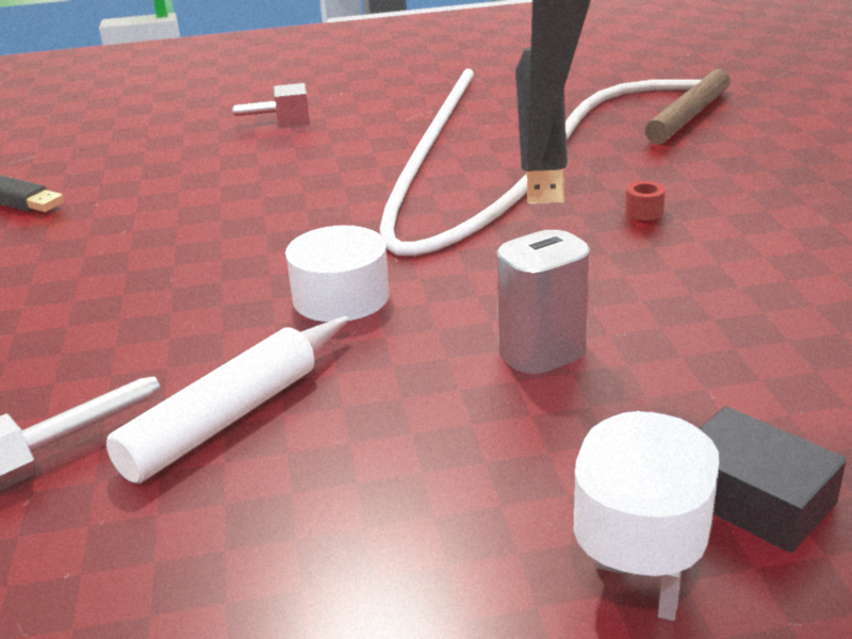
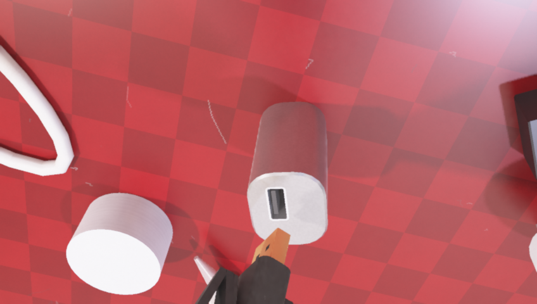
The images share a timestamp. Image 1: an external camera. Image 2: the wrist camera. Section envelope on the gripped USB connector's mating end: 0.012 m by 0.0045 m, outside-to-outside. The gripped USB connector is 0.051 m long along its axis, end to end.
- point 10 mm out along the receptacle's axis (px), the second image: [274, 227]
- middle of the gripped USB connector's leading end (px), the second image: [273, 241]
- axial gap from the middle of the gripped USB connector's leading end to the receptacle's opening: 0.0159 m
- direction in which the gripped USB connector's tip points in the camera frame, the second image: [0.20, -0.58, 0.79]

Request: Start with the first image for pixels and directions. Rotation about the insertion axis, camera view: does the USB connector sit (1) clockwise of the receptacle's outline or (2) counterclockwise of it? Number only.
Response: 1

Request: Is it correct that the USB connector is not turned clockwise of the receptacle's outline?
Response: No
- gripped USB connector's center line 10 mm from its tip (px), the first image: [544, 172]
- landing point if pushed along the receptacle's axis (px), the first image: [545, 243]

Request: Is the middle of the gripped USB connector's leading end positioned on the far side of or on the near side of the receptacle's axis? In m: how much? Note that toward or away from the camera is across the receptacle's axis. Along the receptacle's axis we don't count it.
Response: 0.0000 m
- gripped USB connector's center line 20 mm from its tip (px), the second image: [258, 298]
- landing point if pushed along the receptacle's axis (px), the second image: [277, 204]
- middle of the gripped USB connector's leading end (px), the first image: [546, 200]

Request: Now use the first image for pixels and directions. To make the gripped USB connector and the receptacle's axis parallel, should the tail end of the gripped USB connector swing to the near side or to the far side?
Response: near side

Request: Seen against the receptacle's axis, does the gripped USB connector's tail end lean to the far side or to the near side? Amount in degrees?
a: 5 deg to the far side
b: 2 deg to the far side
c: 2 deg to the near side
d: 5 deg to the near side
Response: a
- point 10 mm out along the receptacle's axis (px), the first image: [546, 216]

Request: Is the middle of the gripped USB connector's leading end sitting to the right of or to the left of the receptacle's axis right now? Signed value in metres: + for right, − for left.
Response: 0.0000

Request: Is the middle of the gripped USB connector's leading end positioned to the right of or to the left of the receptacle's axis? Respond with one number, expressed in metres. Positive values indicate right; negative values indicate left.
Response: 0.0000
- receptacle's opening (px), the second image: [277, 204]

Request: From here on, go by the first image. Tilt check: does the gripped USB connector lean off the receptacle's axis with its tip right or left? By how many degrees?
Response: right, 3 deg

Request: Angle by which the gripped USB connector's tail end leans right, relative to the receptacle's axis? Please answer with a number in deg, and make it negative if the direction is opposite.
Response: -3
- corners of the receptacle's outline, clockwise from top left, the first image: [526, 245], [556, 235], [565, 240], [535, 250]
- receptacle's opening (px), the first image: [545, 243]
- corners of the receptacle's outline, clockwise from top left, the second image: [266, 188], [283, 188], [287, 218], [271, 219]

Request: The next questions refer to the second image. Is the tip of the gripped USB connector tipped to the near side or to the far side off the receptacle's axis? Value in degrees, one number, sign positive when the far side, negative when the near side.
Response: -1
